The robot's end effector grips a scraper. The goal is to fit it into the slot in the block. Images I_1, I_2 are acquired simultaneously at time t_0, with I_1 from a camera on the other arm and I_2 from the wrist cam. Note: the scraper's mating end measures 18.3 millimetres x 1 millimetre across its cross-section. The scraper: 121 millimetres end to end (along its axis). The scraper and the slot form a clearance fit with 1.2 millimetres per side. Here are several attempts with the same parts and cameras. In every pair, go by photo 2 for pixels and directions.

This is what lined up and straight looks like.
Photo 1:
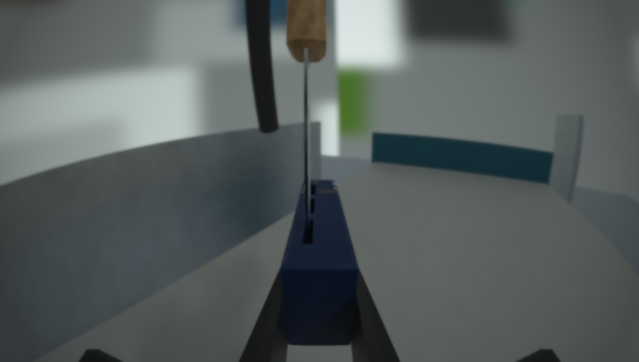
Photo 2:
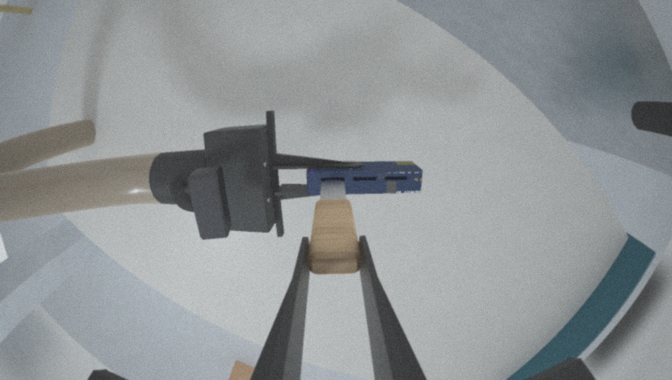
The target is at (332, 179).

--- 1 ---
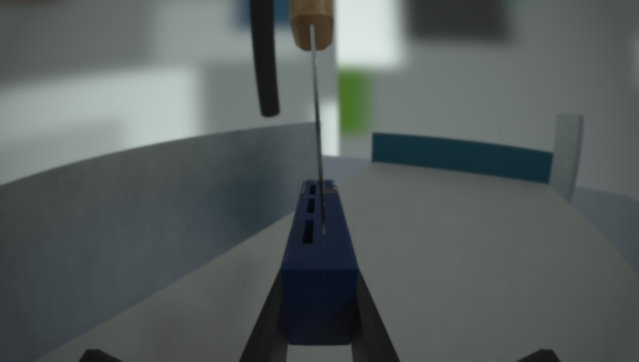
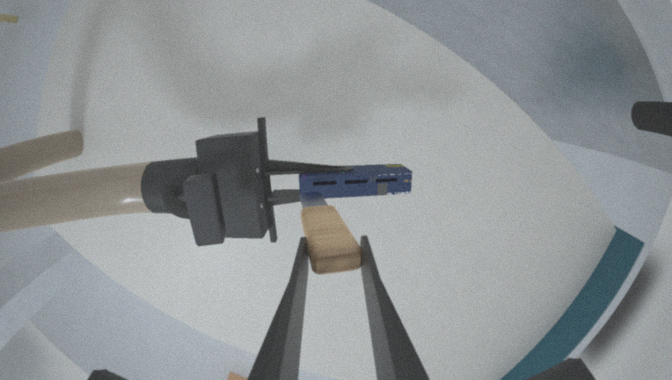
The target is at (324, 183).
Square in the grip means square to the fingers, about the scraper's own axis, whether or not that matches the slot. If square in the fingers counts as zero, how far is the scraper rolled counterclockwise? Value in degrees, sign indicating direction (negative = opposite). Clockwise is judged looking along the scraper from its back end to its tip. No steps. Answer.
+0.5

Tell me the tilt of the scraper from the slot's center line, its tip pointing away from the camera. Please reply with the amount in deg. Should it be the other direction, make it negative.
+3.5

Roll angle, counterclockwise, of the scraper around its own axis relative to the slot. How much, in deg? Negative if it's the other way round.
-0.7

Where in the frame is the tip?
(309, 192)

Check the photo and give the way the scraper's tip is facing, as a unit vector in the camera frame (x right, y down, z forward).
[-0.20, -0.24, 0.95]

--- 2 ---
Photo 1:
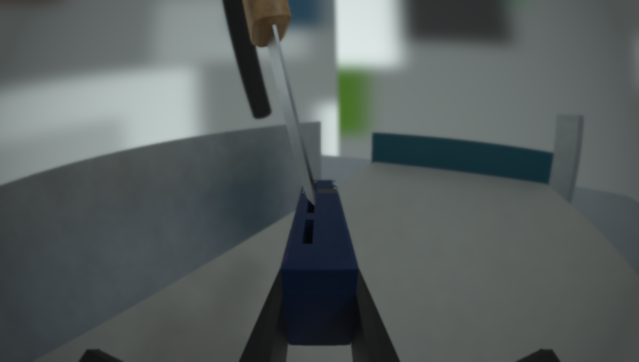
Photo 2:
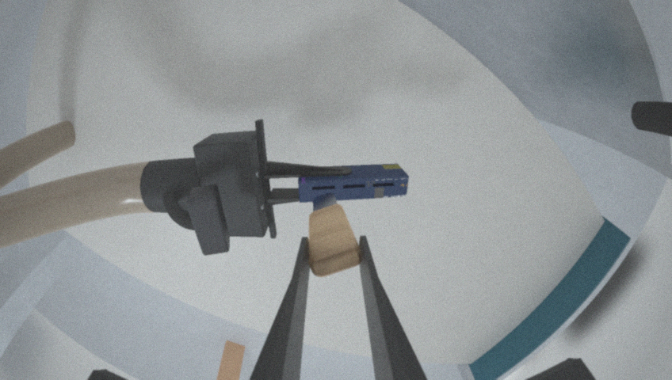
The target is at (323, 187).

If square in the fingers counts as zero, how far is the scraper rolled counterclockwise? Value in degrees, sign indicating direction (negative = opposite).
+17.2

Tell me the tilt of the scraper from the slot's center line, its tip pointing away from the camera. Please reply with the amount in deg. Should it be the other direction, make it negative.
+13.2

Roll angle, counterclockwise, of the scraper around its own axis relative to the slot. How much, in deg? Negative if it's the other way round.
+16.4

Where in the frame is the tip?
(322, 194)

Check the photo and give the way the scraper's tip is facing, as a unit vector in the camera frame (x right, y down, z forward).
[-0.09, -0.22, 0.97]

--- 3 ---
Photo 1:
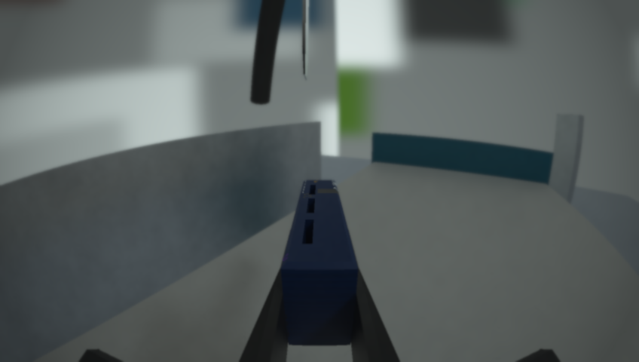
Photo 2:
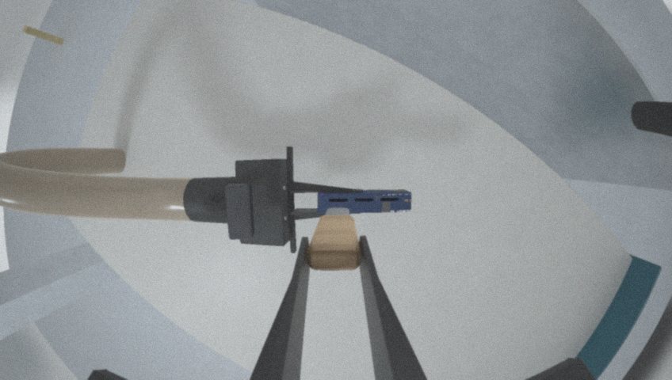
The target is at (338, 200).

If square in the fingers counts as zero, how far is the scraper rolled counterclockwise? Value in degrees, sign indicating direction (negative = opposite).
-0.2

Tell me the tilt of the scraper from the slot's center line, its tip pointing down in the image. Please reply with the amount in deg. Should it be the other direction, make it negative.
-0.1

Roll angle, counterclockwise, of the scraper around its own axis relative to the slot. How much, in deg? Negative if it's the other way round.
0.0

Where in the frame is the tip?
(338, 208)

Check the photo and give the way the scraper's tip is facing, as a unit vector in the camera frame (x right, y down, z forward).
[0.02, -0.11, 0.99]

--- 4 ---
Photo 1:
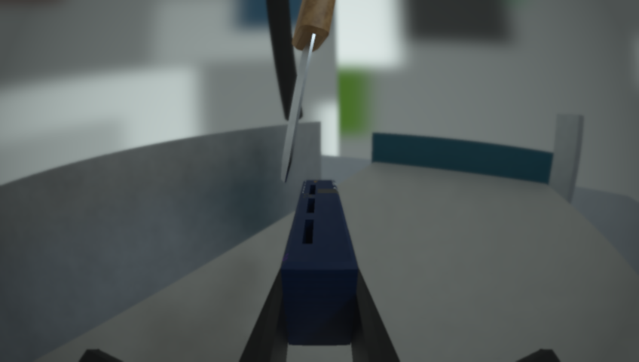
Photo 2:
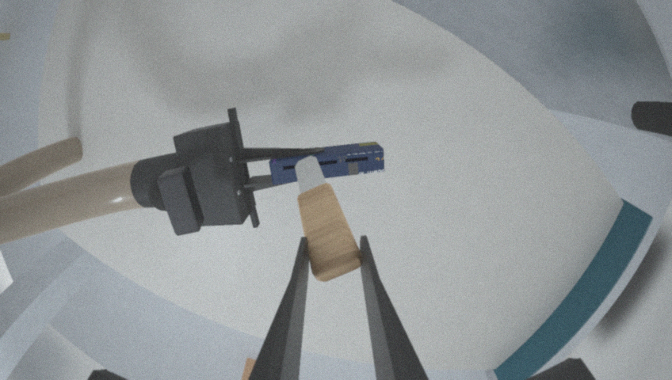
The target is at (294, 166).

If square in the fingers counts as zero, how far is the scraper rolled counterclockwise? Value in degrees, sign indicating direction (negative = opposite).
+19.5

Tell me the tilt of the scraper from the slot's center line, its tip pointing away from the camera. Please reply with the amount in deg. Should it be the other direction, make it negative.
-5.5

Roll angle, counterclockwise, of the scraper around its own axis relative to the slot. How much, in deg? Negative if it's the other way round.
+15.7

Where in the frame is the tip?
(304, 158)

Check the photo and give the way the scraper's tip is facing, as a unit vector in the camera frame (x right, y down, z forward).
[-0.22, -0.49, 0.84]
